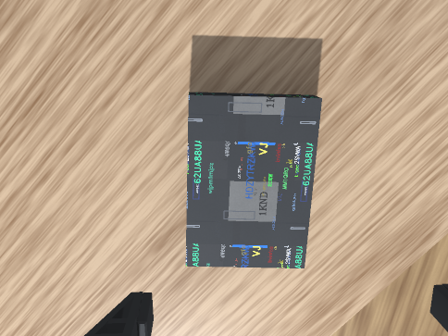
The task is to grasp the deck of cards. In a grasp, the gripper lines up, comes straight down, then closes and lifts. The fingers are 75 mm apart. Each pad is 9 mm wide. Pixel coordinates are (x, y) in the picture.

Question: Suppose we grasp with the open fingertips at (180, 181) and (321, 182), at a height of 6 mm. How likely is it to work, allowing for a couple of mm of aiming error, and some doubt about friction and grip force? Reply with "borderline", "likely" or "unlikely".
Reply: likely
